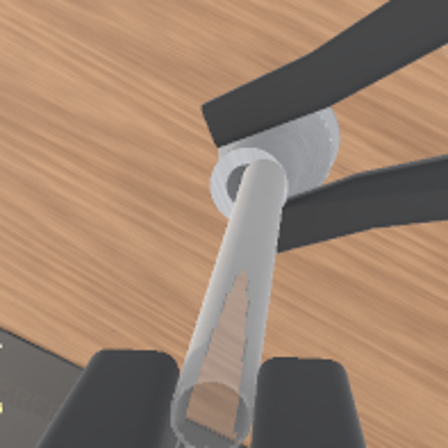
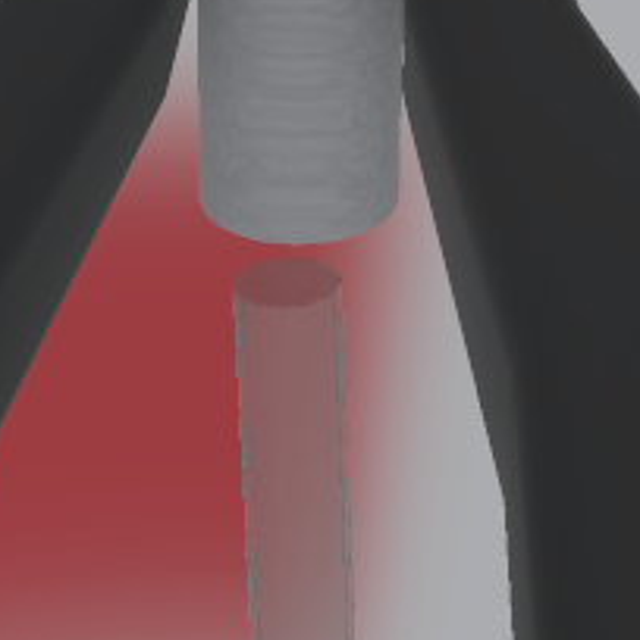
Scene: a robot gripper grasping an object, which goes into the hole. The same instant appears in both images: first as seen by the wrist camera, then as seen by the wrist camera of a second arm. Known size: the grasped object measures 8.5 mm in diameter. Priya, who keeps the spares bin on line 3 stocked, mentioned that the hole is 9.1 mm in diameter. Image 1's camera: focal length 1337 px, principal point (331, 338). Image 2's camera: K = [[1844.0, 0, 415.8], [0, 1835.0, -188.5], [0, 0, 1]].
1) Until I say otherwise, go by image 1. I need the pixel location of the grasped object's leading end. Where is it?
(264, 180)
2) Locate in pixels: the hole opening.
(248, 186)
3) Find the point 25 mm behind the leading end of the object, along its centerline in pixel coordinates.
(258, 205)
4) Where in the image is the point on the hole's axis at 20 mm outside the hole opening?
(235, 203)
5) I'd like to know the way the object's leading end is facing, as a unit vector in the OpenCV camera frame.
[-0.01, -0.29, 0.96]
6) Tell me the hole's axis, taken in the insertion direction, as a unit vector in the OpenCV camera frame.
[0.07, -0.27, 0.96]
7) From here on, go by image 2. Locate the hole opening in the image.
(299, 194)
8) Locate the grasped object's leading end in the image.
(287, 282)
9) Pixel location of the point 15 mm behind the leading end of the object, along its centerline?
(295, 454)
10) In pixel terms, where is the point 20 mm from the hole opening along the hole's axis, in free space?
(298, 412)
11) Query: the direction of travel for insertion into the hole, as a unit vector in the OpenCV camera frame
[0.02, -0.96, -0.27]
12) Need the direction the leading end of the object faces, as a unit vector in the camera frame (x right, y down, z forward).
[-0.03, -0.98, -0.21]
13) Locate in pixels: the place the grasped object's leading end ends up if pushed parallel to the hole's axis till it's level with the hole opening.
(287, 221)
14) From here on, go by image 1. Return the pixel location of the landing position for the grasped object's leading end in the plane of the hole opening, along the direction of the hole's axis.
(267, 176)
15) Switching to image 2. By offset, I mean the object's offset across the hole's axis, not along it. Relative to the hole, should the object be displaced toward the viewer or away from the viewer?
Away from the viewer
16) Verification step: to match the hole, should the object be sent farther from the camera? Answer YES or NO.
YES
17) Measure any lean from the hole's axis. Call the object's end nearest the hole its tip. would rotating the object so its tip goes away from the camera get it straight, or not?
no
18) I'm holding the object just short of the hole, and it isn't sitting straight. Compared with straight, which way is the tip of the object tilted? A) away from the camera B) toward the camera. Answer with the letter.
A
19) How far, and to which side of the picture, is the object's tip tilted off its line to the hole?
3° to the left
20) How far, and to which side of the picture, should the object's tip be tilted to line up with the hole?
3° to the right
